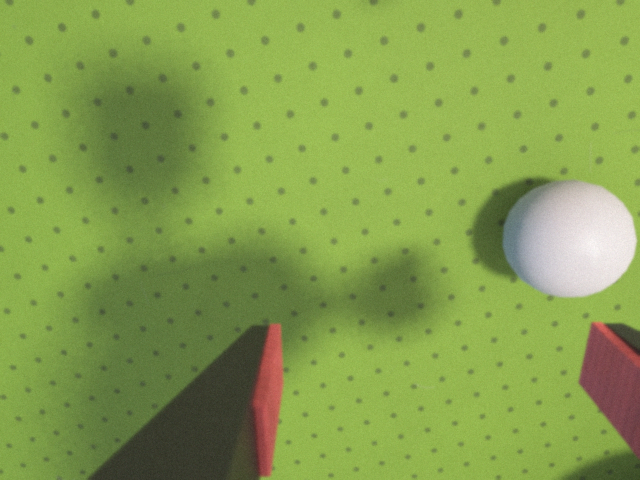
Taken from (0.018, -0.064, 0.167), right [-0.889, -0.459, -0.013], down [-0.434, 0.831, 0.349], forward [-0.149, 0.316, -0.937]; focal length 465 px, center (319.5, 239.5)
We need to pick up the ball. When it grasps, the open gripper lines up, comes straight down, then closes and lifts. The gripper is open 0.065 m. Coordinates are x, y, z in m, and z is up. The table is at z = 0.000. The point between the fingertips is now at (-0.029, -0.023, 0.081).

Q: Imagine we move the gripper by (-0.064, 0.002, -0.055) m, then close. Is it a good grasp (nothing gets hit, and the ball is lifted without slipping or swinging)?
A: No

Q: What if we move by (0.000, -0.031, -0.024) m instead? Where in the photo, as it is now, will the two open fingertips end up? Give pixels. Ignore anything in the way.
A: (346, 202) and (615, 199)

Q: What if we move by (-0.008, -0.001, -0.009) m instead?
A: (317, 342) and (593, 340)

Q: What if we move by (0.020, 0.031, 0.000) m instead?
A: (146, 421) and (426, 420)
